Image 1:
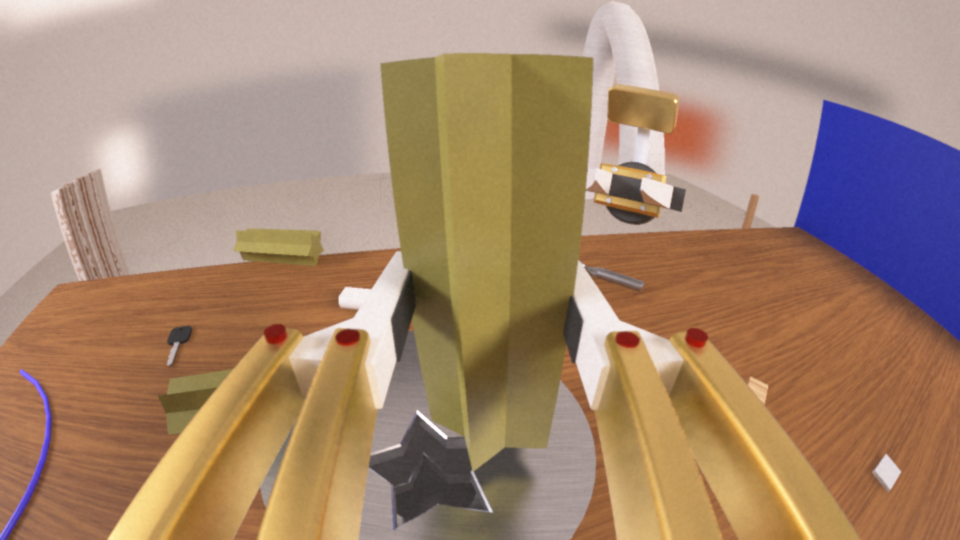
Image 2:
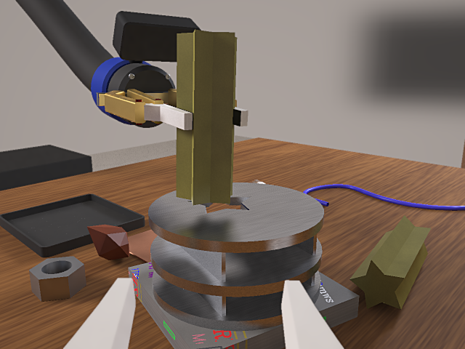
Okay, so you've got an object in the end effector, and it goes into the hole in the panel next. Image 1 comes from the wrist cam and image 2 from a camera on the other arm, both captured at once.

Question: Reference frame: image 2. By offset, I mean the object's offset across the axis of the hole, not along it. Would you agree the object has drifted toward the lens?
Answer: Yes

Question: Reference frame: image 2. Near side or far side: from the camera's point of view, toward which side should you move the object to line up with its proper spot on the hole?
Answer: Far side

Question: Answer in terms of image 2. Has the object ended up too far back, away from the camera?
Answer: No

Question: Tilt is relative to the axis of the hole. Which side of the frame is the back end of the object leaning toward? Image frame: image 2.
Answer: Right

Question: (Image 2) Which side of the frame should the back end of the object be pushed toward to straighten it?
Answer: Left

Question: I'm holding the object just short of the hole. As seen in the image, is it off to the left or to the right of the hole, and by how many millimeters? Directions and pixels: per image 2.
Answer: To the left, 11.8 mm

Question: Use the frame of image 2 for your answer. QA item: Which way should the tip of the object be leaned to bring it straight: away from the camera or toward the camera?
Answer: The tip should be leaned 4° away from the camera.

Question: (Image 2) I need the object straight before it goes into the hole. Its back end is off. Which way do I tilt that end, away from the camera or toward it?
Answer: Toward the camera.
